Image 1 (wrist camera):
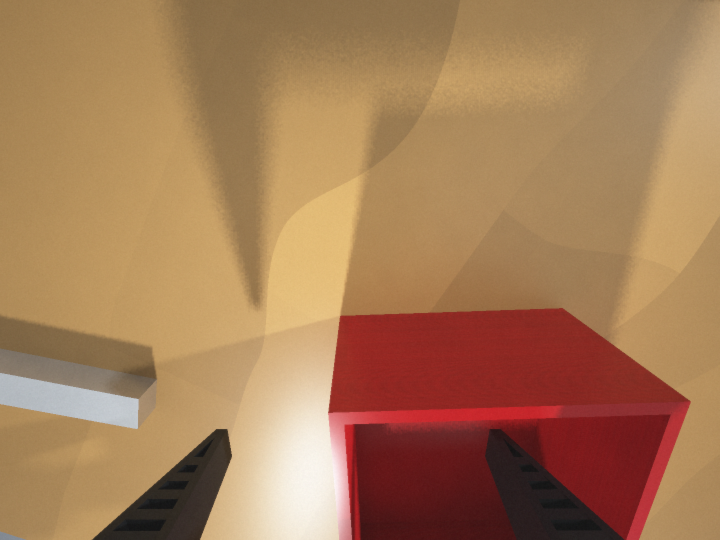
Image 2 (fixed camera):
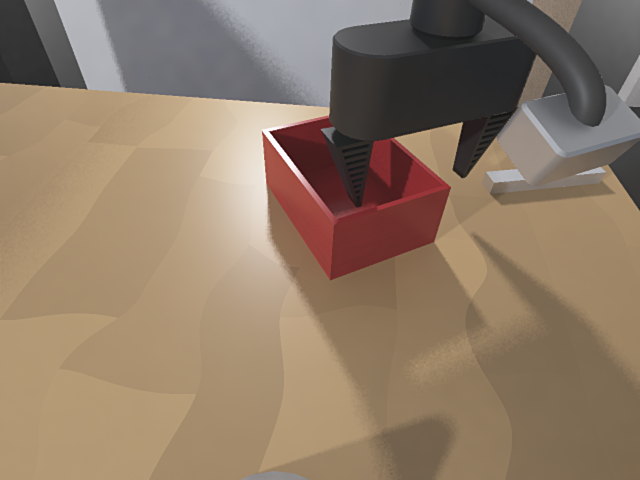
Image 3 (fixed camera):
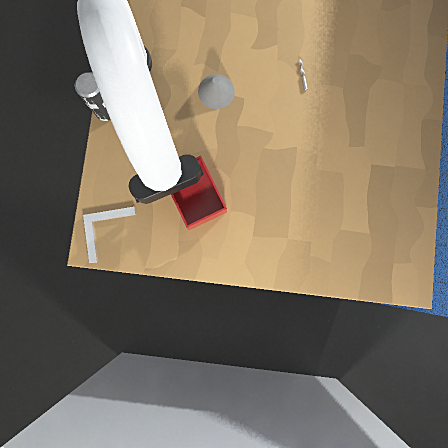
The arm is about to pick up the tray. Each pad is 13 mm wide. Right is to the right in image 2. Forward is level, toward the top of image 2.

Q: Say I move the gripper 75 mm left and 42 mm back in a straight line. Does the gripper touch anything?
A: Yes.
